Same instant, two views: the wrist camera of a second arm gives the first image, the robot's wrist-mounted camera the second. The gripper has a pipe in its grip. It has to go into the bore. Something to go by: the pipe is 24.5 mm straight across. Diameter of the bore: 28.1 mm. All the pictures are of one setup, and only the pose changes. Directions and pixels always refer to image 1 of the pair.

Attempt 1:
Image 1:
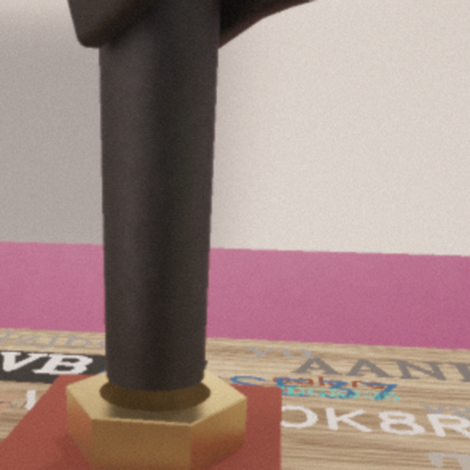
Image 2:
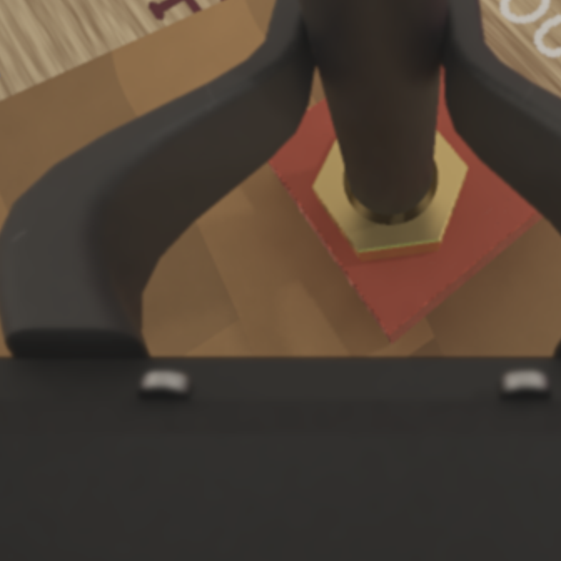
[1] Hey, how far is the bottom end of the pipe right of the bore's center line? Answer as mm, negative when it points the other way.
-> 0.0
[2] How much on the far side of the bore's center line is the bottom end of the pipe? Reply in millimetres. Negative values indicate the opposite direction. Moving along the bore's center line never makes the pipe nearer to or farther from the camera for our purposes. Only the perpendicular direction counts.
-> 0.0
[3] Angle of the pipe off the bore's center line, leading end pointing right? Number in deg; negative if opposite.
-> 0
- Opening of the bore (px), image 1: (155, 391)

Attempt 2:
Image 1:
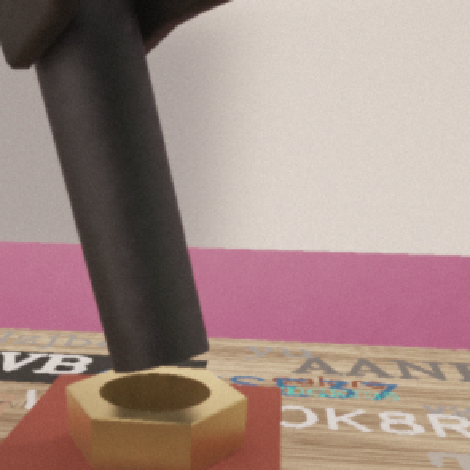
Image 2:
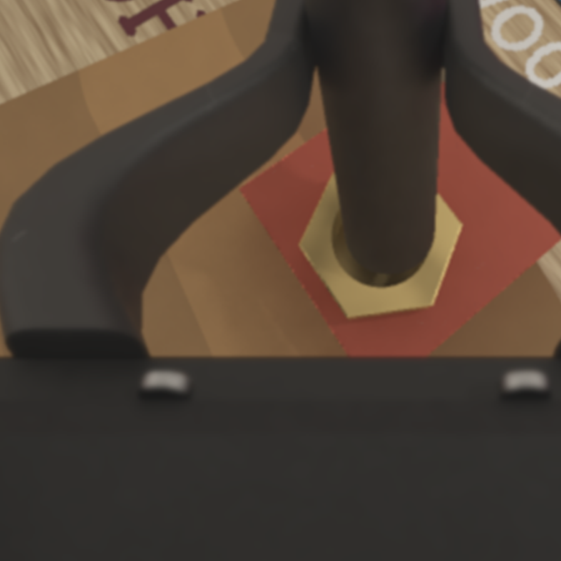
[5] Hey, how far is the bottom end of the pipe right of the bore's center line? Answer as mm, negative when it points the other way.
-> 1.5
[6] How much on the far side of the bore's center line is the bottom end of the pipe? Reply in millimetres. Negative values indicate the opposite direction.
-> 1.4
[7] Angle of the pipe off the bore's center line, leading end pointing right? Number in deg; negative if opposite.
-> 14
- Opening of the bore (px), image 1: (155, 391)

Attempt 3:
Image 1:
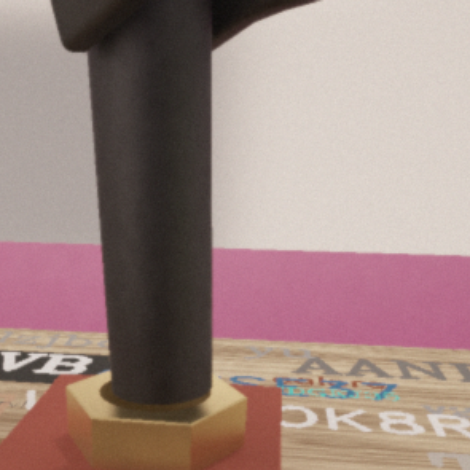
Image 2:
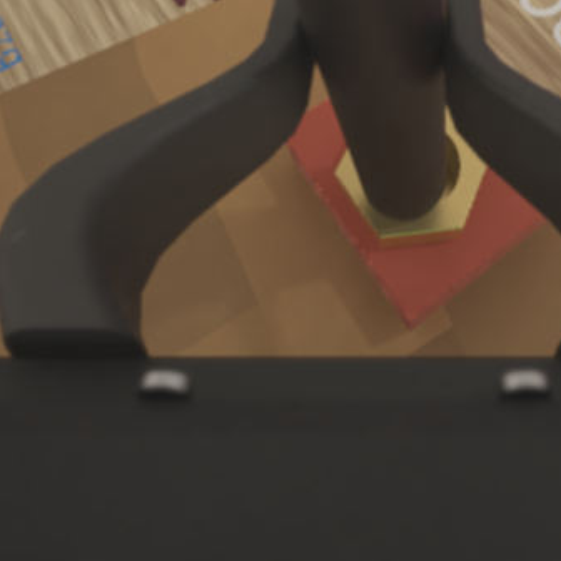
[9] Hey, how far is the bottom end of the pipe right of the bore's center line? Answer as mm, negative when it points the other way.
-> 1.7
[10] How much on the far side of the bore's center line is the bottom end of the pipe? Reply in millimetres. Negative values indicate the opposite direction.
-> -5.4
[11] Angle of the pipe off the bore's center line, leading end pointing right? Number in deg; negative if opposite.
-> 3
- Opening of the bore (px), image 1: (155, 391)
